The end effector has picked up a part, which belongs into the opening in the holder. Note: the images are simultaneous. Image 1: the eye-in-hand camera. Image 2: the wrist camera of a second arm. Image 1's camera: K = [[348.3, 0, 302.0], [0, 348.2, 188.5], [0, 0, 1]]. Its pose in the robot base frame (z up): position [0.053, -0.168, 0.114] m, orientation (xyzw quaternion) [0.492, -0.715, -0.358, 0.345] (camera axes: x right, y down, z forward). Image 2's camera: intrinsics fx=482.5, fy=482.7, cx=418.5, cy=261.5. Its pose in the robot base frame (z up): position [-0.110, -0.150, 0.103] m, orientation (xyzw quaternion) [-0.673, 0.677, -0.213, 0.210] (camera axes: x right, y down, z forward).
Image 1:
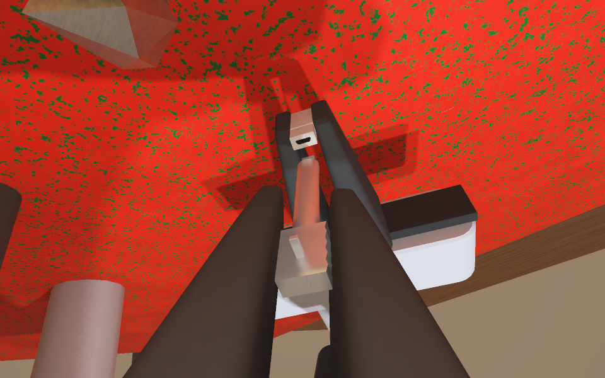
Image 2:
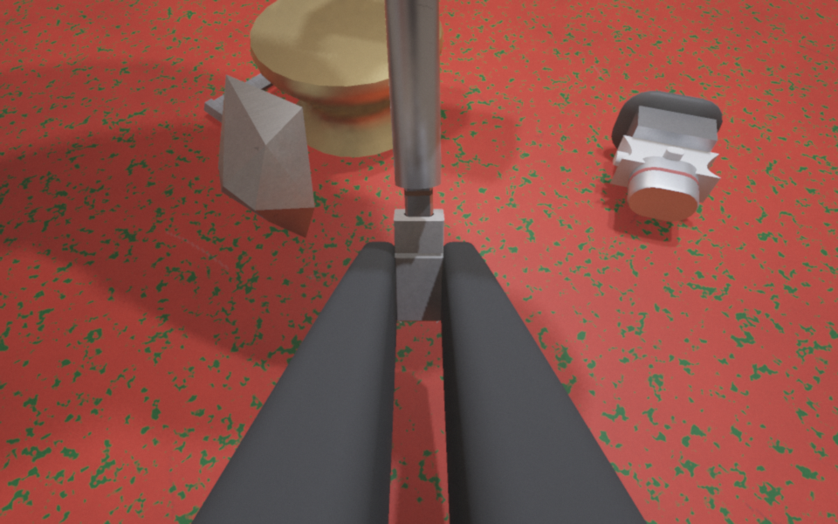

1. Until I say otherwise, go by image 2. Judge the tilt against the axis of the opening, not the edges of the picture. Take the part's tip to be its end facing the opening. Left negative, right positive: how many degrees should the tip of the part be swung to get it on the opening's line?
-2°
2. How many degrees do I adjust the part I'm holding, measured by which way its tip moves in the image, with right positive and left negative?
-2°
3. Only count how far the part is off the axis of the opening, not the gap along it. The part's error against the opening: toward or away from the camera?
Toward
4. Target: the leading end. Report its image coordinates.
(419, 215)
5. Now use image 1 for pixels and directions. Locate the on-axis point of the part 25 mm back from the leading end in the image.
(307, 195)
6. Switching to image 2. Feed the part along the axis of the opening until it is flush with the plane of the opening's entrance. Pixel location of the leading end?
(419, 228)
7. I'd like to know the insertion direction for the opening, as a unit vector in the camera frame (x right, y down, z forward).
[0.00, 0.87, 0.49]
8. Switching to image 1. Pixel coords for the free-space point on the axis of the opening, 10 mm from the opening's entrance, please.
(303, 153)
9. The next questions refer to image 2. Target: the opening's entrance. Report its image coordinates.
(419, 214)
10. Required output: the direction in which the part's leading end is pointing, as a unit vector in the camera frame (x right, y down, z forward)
[0.03, 0.88, 0.47]
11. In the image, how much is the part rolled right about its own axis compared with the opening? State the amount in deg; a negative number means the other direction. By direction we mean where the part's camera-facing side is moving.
-1
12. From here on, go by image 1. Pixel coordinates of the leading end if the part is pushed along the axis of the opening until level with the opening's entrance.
(308, 154)
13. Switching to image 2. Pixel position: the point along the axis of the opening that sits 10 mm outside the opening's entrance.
(419, 164)
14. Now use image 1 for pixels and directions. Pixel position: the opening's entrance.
(303, 140)
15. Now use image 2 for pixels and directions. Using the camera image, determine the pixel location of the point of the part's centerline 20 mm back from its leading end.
(415, 98)
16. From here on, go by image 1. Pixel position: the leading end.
(308, 157)
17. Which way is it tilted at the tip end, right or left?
right
